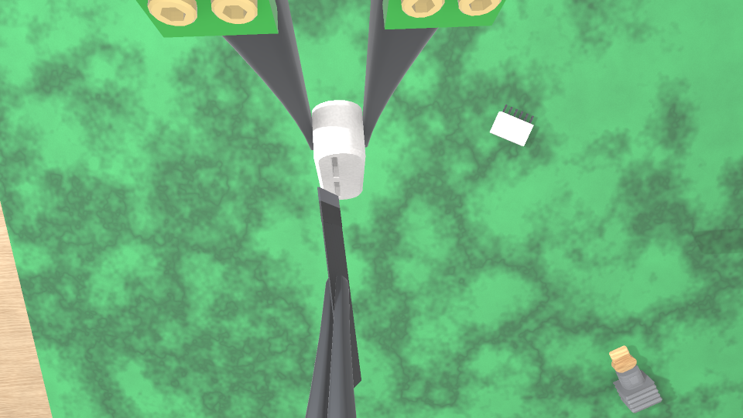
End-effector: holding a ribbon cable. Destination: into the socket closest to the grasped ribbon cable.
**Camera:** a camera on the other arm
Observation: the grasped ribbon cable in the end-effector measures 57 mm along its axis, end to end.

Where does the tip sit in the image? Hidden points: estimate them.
[328, 191]

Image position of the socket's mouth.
[335, 168]

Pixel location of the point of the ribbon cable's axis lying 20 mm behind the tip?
[336, 257]

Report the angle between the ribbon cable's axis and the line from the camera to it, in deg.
78 degrees

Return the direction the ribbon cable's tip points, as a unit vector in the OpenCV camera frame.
[-0.14, -0.98, 0.16]

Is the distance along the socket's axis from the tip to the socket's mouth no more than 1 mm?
no

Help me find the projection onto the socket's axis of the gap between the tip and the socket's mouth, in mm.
7.8 mm

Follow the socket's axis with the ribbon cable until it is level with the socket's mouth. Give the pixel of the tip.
[327, 167]

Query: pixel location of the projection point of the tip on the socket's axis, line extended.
[336, 192]

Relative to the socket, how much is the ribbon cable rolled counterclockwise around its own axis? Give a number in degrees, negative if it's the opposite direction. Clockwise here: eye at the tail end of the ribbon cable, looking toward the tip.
18

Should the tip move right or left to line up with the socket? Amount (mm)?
right, 2.5 mm

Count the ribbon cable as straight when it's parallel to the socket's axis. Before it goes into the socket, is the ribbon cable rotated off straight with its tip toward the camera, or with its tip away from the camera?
It's rotated with its tip toward the camera.

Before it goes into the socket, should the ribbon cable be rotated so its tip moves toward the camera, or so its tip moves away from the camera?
It should be rotated so its tip moves away from the camera.

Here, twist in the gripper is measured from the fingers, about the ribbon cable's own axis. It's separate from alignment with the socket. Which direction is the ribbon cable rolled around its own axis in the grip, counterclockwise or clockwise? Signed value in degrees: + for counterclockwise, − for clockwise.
-9

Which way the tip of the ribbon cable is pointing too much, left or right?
It points too much to the left.

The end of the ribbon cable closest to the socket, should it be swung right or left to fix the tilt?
It should be swung right.
